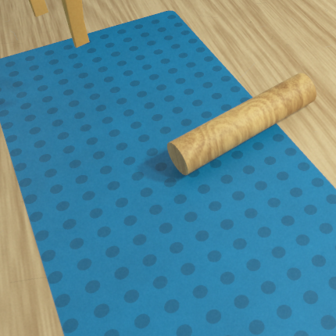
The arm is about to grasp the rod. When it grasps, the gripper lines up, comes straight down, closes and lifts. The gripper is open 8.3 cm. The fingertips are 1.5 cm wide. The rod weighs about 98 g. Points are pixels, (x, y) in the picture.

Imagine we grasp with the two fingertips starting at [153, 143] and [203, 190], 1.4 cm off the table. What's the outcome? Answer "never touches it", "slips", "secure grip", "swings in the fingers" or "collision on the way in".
secure grip
